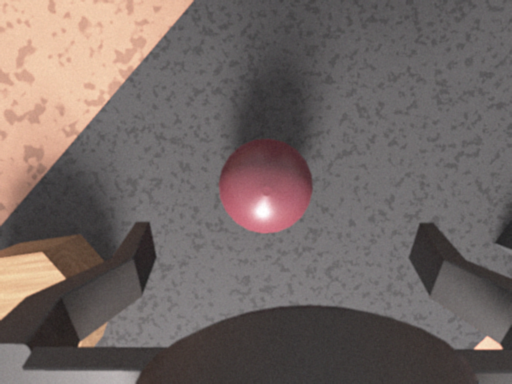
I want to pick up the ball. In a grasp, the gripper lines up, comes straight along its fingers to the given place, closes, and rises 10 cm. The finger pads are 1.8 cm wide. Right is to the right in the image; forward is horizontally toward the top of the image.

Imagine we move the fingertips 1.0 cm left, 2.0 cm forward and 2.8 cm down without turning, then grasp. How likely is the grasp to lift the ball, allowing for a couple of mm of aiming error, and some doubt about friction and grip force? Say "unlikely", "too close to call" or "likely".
unlikely
